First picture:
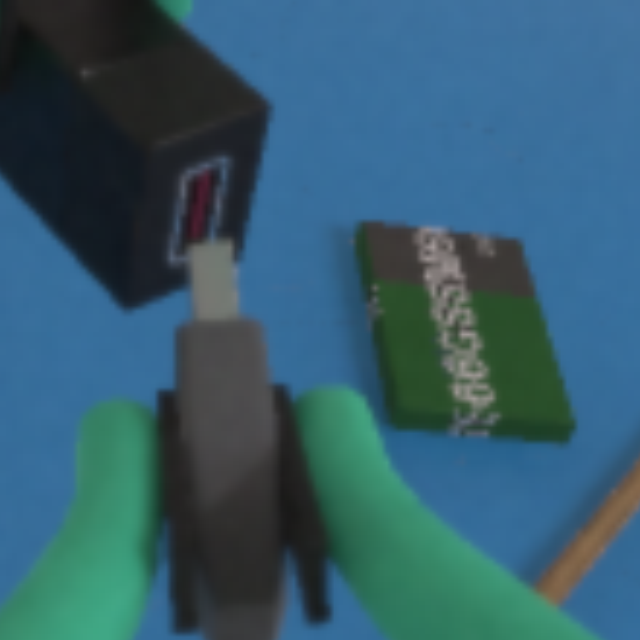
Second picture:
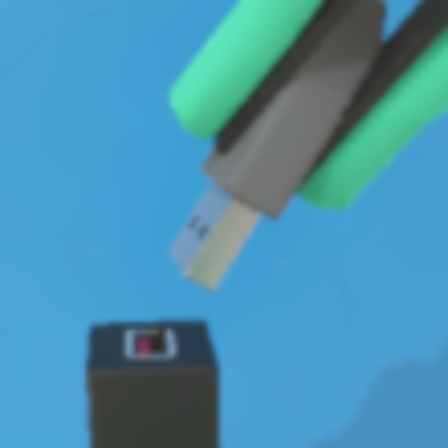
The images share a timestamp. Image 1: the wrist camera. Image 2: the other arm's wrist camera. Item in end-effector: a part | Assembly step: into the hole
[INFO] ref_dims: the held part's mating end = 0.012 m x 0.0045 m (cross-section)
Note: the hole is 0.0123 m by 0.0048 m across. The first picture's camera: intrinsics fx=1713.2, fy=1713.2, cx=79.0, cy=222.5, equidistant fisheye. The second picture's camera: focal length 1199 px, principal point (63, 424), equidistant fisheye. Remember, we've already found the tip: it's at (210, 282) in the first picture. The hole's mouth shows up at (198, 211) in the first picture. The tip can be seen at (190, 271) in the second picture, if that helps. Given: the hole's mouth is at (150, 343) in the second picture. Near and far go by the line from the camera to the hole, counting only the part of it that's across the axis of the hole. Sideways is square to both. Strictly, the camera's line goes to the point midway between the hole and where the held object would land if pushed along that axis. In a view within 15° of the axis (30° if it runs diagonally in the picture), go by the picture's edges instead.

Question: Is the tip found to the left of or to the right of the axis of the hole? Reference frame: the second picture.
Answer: Right
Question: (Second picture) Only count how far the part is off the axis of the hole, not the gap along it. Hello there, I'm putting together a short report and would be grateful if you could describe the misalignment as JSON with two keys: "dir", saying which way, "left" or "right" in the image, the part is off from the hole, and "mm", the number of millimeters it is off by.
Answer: {"dir": "right", "mm": 5.6}
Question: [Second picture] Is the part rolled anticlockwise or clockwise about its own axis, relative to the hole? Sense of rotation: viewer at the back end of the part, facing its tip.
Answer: Anticlockwise
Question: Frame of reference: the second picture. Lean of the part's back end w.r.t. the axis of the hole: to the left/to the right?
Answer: Right
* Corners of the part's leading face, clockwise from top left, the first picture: (187, 242), (231, 239), (232, 320), (189, 323)
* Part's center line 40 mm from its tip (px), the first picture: (241, 601)
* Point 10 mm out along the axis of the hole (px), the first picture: (254, 267)
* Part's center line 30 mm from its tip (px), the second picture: (308, 78)
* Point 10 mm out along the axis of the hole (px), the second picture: (147, 270)
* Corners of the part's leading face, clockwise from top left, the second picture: (167, 252), (194, 267), (213, 292), (184, 276)
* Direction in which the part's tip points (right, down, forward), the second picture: [-0.50, 0.82, 0.30]
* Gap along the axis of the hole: 9.5 mm
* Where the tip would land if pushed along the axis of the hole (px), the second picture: (192, 341)
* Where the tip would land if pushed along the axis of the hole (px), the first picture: (156, 228)
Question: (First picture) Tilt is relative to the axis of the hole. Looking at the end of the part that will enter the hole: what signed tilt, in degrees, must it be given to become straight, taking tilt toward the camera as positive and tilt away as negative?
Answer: 21°
